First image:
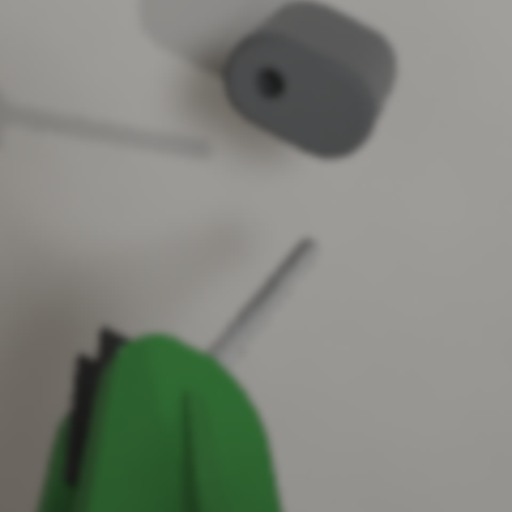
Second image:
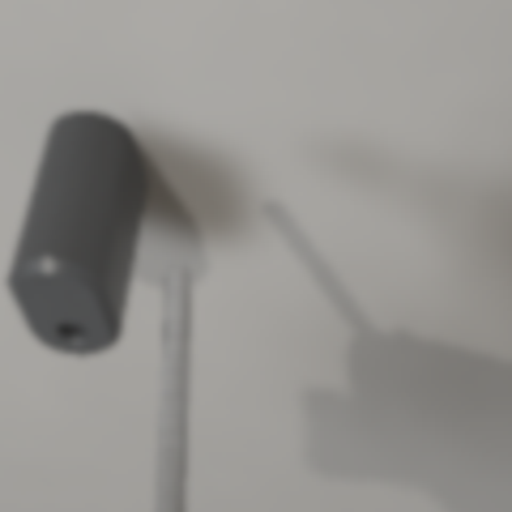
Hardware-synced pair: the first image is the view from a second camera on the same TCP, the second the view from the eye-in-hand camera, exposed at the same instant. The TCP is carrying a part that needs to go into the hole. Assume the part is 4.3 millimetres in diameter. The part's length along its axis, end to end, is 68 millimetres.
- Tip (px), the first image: (309, 249)
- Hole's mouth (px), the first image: (268, 84)
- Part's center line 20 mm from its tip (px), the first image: (269, 297)
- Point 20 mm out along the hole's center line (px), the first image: (240, 115)
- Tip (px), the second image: (179, 272)
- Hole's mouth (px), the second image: (72, 333)
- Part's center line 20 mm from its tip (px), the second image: (174, 391)
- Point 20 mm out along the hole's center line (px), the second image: (49, 437)
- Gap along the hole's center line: 0.9 mm
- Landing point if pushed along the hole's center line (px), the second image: (179, 268)
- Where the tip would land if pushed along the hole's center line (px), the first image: (310, 247)
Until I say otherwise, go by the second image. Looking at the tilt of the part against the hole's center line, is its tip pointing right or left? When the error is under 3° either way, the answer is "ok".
Left
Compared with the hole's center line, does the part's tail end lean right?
Yes
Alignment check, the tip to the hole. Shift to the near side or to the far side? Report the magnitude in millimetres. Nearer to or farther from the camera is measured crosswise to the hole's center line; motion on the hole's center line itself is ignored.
24.6 mm to the far side
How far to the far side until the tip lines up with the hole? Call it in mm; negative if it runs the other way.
24.6
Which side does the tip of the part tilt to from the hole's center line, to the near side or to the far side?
Near side
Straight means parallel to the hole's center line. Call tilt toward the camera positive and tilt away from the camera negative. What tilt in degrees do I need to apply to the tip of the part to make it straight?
-5°
